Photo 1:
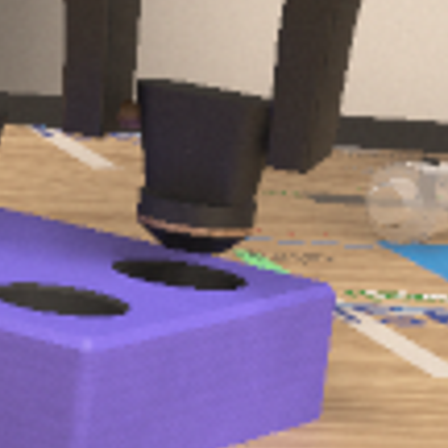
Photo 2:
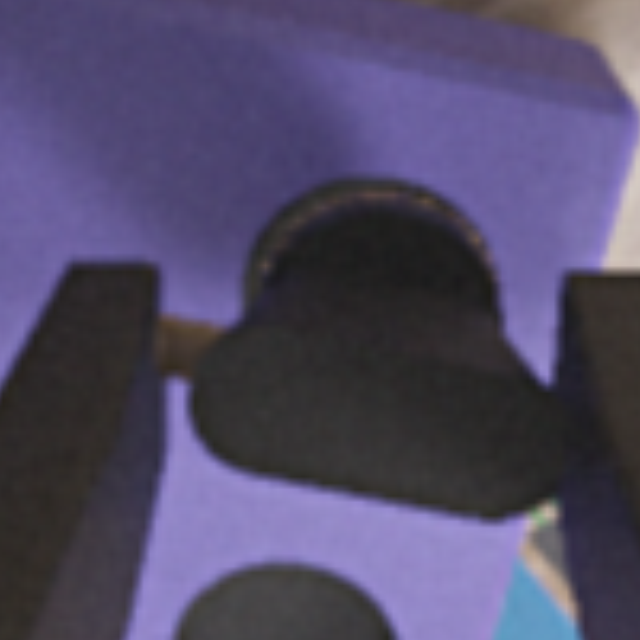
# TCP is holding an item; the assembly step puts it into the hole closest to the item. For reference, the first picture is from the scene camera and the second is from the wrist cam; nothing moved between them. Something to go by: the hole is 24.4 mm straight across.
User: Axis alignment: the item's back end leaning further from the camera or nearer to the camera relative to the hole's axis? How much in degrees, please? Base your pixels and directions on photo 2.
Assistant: 0°

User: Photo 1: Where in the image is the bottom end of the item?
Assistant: [192, 247]

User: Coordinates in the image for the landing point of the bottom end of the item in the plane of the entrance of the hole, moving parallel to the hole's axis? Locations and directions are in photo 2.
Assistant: [379, 273]

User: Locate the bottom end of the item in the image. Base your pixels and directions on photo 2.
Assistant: [379, 291]

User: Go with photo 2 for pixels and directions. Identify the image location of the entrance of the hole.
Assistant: [370, 301]

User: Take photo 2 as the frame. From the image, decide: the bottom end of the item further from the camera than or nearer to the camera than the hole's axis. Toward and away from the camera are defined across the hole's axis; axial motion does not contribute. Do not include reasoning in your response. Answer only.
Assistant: nearer

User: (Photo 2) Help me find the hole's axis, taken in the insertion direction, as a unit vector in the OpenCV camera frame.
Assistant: [0.03, -0.40, 0.91]

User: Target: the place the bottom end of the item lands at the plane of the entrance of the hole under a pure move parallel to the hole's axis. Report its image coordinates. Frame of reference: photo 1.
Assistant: [188, 272]

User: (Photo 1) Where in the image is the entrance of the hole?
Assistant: [179, 274]

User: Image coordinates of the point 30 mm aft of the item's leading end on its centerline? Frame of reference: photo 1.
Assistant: [210, 96]

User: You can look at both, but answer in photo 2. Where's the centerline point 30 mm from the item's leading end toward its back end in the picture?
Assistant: [381, 422]

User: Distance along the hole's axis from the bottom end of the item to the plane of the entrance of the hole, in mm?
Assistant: 5.2 mm

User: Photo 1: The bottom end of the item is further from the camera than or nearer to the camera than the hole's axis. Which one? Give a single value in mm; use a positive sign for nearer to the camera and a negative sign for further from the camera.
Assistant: -2.7

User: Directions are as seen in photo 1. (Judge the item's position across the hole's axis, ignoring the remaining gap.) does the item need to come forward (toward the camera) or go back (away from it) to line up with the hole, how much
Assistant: forward, 2.7 mm
